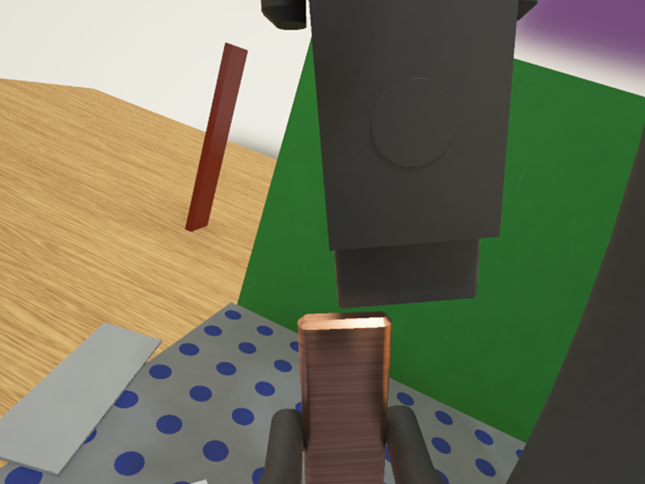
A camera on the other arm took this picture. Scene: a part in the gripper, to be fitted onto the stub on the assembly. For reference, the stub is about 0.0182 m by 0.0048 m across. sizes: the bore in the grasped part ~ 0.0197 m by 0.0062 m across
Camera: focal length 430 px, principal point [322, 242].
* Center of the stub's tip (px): [345, 315]
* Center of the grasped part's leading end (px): [401, 287]
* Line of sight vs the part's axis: 61°
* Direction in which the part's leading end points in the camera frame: [0.08, 0.92, 0.38]
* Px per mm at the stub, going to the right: 5.2
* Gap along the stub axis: 1.0 mm
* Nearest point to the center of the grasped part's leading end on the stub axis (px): [345, 311]
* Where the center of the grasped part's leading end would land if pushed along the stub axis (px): [401, 291]

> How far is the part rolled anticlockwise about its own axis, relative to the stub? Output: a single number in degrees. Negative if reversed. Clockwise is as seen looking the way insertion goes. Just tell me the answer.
-2

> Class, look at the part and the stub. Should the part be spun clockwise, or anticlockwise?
anticlockwise

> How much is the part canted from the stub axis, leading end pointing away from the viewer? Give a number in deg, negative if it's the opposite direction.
1

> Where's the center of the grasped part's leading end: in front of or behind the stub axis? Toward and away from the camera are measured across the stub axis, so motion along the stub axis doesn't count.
Behind

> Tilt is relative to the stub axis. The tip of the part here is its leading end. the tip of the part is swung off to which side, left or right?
right

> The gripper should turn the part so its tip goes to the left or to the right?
So the tip goes to the left.

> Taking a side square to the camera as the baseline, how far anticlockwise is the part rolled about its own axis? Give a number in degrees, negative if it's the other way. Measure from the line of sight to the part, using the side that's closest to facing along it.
10
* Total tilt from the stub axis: 4°
